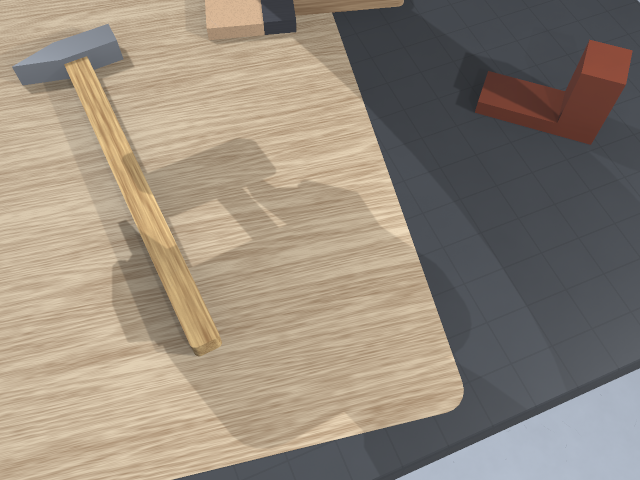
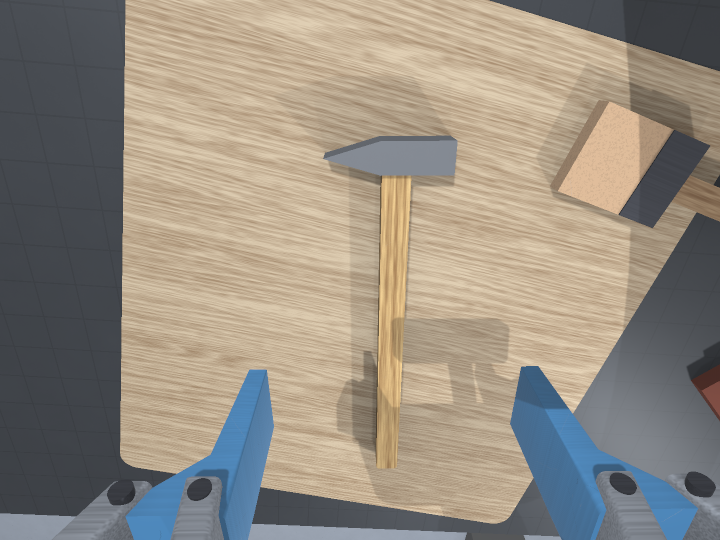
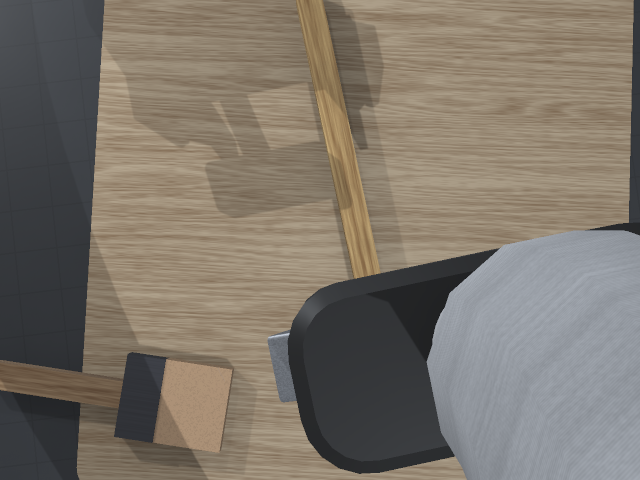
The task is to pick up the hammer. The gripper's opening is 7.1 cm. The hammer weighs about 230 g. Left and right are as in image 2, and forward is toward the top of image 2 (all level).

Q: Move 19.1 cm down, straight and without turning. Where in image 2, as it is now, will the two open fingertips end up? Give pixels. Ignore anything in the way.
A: (320, 206) and (421, 205)

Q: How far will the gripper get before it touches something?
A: About 17.7 cm
